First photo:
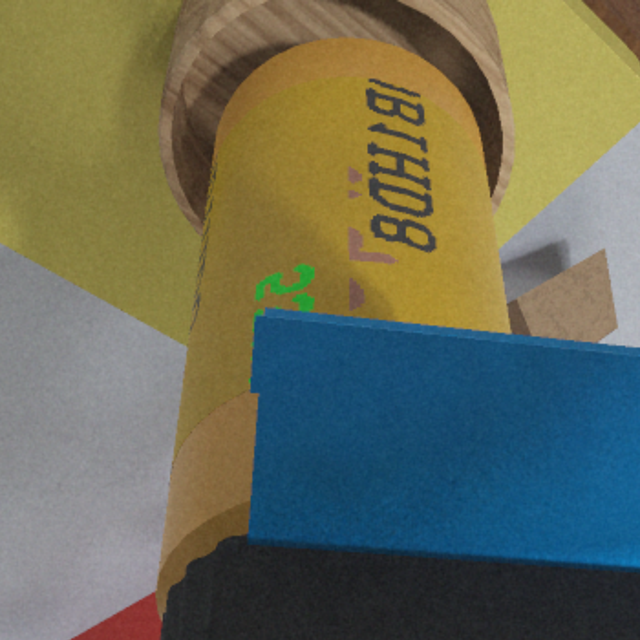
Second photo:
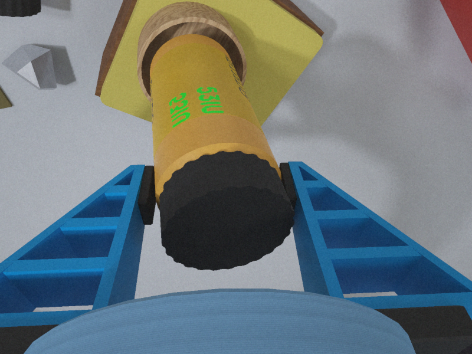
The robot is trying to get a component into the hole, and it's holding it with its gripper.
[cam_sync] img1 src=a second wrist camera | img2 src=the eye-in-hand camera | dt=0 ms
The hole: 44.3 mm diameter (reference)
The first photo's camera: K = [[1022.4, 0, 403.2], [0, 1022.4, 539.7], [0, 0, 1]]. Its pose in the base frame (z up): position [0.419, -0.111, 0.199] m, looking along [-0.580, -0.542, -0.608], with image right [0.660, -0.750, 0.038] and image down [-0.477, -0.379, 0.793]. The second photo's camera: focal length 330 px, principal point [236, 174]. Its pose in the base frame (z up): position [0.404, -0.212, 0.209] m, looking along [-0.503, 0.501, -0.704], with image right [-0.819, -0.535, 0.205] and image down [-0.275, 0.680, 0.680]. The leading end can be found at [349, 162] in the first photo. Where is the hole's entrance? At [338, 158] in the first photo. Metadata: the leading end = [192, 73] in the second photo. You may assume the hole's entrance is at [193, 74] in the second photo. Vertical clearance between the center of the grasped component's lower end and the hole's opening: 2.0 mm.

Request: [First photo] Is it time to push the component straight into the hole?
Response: Yes. It's lined up and straight, so push it straight in.
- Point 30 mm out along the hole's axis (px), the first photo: [338, 304]
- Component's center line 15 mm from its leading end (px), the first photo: [350, 231]
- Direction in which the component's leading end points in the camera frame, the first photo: [-0.04, -0.79, 0.61]
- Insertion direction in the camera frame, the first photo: [-0.04, -0.79, 0.61]
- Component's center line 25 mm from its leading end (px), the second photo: [199, 104]
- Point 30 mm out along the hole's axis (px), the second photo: [203, 111]
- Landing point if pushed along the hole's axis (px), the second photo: [191, 71]
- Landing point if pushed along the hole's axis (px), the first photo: [349, 153]

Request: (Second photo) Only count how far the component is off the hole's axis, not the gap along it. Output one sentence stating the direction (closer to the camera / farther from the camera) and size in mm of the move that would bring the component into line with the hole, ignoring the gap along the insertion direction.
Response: Move it 1.5 mm farther from the camera.

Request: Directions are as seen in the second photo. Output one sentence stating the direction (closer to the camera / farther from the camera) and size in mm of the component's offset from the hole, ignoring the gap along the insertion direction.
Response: The component is 1.5 mm closer to the camera.
